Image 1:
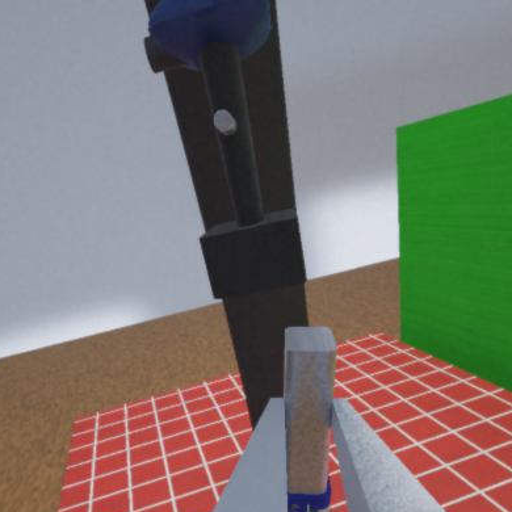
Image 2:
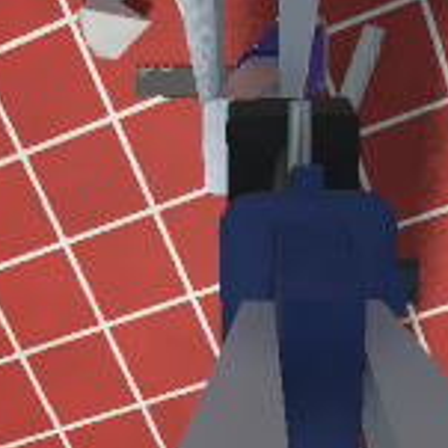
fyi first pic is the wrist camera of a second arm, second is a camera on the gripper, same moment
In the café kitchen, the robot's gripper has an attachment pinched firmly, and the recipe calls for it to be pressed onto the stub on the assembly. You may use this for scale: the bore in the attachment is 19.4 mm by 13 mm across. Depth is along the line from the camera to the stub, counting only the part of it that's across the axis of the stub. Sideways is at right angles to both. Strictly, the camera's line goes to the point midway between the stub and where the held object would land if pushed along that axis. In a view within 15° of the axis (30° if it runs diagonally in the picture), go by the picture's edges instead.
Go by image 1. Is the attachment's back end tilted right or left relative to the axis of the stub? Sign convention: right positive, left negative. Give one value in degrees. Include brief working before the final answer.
Leading end at (261, 278)
50 mm back along its center line: (213, 23)
If it were straight, that would be at (259, 16)
The difference has a component of 45.8 px left
At about 5.11 px/mm, that's 45.8 / 5.11 = 9.0 mm
Its back end leans asin(9.0 / 50) = 10° that way, so its leading end points right
Answer: -10
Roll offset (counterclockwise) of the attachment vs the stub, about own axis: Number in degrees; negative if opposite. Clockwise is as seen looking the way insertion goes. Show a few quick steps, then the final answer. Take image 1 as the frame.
Across its leading end, its midline runs from (220, 286) to (304, 270)
Matched to the stub, that would run from (220, 286) to (304, 270)
So it's rolled about 0°
Answer: 0
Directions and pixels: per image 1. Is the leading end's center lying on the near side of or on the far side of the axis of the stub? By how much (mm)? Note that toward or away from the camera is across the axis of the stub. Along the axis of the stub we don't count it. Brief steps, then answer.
Image 1: leading end at (261, 278), stub at (309, 338)
Image 2: leading end at (288, 174), stub at (235, 148)
Let g be the gap along the axis, d the offset away from image 1's camera, and s the offset to the right in image 1
s ≈ -12.3 mm
In image 1 it looks 14.3 mm out along the axis: 0.94 g + 0.33 d + 0.02 s = 14.3
In image 2 it looks -1.3 mm out along the axis: 0.32 g + 0.79 d + 0.51 s = -1.3
Solving: g = 15.5 mm, d = 0.0 mm
Answer: 0.0 mm
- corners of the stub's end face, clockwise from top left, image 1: (284, 326), (330, 326), (338, 351), (285, 351)
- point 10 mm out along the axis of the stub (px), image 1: (311, 300)
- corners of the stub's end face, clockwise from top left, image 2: (202, 99), (268, 99), (268, 196), (204, 194)
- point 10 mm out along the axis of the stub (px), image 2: (225, 162)
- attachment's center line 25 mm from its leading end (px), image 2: (296, 222)
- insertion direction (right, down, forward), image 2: [0.27, -0.38, 0.88]
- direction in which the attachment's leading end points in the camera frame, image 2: [0.09, -0.38, 0.92]
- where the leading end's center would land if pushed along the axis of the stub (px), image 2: (299, 151)
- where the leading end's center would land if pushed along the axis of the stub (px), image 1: (262, 337)
